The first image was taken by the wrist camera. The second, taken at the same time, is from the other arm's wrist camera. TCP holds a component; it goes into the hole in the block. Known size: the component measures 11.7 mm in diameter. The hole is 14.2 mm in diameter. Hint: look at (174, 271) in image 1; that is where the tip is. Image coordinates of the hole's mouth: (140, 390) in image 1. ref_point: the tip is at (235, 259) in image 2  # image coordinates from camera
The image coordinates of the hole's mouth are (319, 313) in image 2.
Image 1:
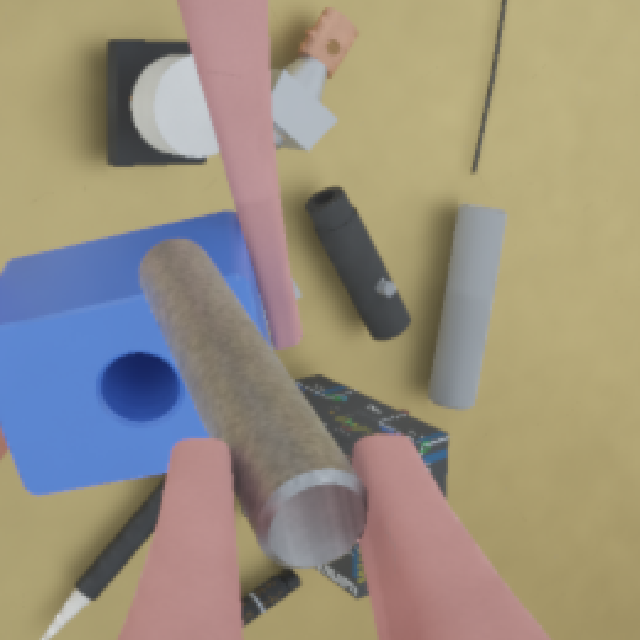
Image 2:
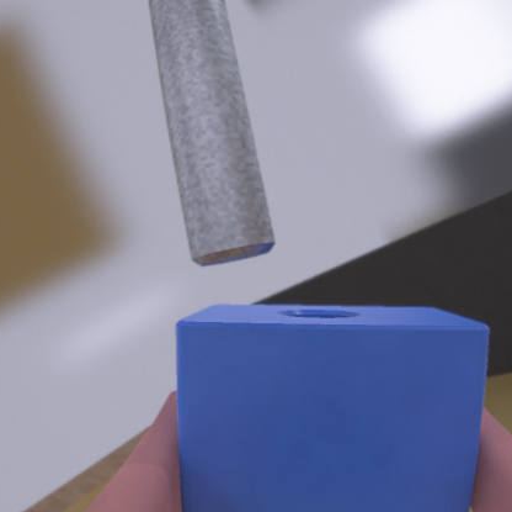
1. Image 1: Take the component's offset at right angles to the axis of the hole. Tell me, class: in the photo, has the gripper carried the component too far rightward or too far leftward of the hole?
It has carried it too far rightward.
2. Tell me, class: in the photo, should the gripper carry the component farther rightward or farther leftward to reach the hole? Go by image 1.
It should carry it farther leftward.
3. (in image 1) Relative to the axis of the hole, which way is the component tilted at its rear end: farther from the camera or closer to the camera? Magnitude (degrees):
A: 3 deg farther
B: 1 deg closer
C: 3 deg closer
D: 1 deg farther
C
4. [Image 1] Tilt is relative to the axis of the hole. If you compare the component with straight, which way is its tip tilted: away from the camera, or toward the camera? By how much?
Away from the camera, 3 degrees
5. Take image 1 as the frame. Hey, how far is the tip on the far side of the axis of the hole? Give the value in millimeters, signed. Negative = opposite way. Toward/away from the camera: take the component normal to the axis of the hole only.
-27.3
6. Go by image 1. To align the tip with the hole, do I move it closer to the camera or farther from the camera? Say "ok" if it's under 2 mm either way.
Farther
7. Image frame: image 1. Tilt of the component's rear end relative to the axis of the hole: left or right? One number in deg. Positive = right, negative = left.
12
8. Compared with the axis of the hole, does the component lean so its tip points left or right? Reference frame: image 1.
Left
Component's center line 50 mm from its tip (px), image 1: (261, 425)
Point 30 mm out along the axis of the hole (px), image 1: (130, 486)
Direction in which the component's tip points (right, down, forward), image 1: [-0.22, -0.32, 0.92]
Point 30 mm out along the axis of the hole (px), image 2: (320, 153)
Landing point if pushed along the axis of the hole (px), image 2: (234, 328)
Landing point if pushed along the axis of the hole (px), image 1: (175, 249)
